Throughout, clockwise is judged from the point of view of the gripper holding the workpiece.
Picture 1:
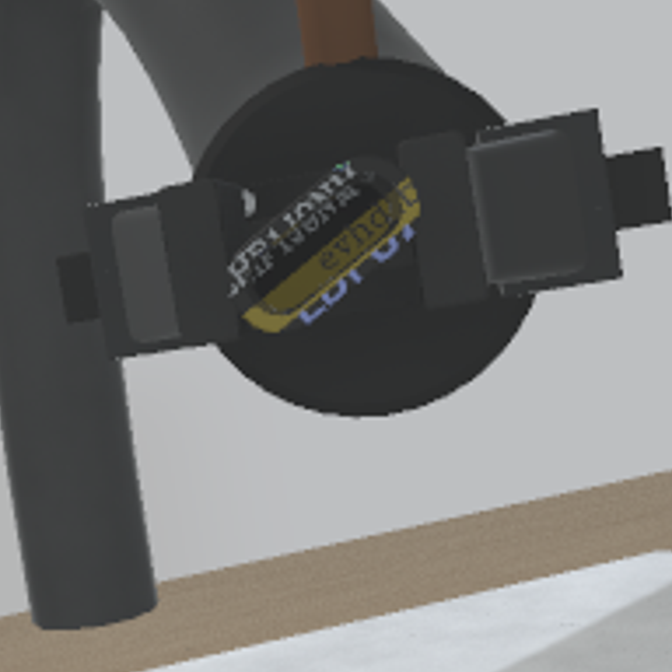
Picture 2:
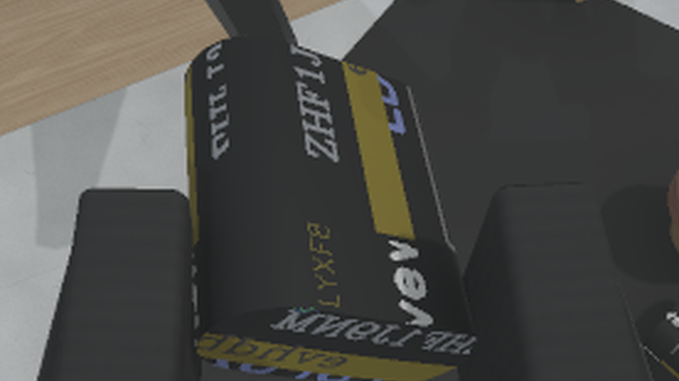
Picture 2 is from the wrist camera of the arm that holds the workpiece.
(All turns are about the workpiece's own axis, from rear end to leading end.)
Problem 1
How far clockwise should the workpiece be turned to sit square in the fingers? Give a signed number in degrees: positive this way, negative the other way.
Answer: -31

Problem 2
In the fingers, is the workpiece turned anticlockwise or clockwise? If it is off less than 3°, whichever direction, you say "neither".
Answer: Clockwise
